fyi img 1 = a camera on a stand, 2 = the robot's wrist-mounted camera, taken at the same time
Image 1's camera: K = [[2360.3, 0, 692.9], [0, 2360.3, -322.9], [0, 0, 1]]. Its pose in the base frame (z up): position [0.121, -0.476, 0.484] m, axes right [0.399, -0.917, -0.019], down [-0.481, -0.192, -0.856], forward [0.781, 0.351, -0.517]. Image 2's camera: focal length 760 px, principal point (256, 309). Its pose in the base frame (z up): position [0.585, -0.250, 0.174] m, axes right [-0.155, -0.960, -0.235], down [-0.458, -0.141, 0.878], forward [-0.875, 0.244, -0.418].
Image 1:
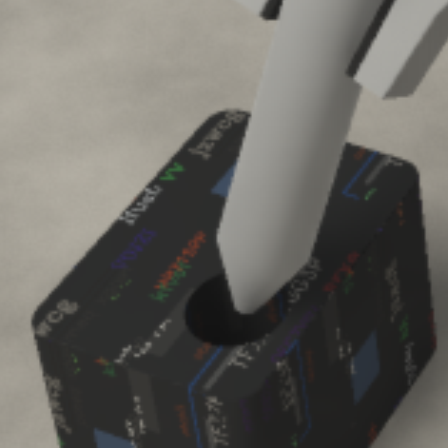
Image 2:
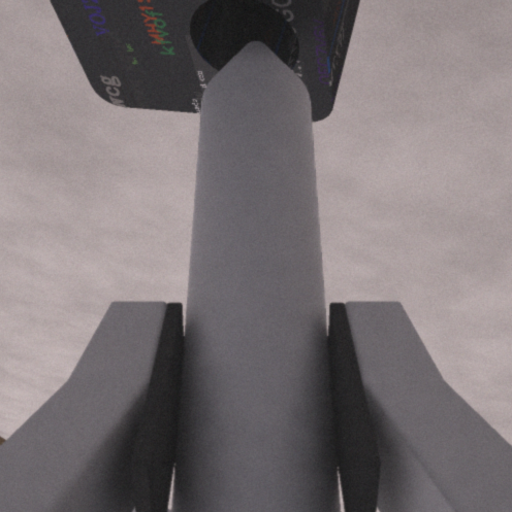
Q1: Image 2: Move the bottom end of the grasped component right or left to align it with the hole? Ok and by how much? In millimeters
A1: left, 3.3 mm
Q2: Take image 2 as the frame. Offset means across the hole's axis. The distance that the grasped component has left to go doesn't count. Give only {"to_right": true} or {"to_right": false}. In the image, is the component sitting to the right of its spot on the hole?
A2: {"to_right": true}
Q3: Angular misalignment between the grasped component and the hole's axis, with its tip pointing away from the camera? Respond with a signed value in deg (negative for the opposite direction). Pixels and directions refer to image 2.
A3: 16
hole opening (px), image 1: (237, 307)
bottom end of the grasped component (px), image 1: (246, 305)
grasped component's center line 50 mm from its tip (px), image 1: (291, 152)
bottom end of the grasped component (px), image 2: (255, 52)
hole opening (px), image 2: (244, 41)
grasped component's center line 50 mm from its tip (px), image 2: (255, 202)
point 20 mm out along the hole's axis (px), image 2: (222, 107)
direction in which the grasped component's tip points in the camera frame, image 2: [0.00, -0.78, 0.63]
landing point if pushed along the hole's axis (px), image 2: (258, 44)
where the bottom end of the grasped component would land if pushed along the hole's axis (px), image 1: (247, 312)
